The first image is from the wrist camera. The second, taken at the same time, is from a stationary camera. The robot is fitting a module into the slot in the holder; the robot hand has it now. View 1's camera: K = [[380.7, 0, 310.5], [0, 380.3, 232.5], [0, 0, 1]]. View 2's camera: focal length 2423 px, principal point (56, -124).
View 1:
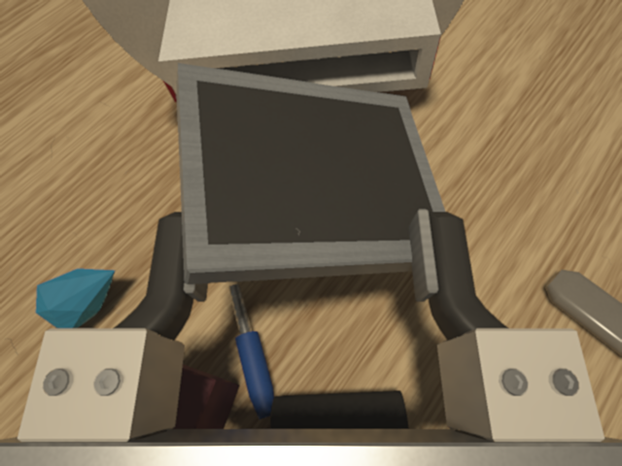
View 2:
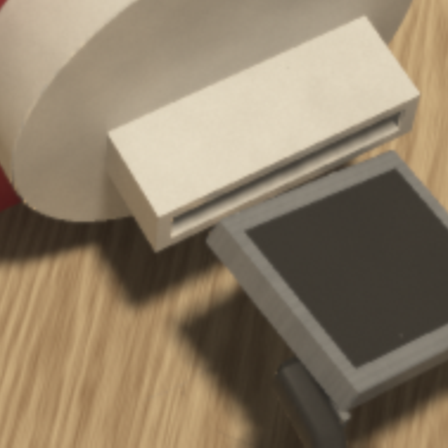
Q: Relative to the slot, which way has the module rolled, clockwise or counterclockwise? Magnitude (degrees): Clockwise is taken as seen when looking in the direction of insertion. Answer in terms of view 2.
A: Clockwise, 25°

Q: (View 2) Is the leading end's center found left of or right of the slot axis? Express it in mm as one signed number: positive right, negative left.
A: 0.0

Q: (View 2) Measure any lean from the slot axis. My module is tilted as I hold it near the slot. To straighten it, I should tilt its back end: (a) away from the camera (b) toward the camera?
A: b

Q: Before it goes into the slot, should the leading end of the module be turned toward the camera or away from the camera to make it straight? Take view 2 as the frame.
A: away

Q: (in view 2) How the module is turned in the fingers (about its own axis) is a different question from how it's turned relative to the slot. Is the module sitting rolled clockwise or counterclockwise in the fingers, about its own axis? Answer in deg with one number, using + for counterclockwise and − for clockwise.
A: -20

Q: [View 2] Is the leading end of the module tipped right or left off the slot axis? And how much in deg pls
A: Left, 6°

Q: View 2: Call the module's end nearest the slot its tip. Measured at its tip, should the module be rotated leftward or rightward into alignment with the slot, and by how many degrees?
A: Rightward, 6°
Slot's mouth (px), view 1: (300, 75)
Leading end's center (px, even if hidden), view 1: (300, 91)
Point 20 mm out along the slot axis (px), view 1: (301, 134)
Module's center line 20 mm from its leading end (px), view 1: (313, 154)
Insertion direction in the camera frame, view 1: [-0.03, -0.91, 0.42]
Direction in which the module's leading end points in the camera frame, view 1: [-0.17, -0.91, 0.39]
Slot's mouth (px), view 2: (288, 172)
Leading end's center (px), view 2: (301, 192)
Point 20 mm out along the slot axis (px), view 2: (333, 241)
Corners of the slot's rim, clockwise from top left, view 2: (174, 218), (402, 111), (398, 129), (172, 235)
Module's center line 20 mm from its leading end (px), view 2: (355, 257)
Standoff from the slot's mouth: 5.8 mm
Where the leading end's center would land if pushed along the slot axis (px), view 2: (288, 172)
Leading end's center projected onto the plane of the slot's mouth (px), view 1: (299, 75)
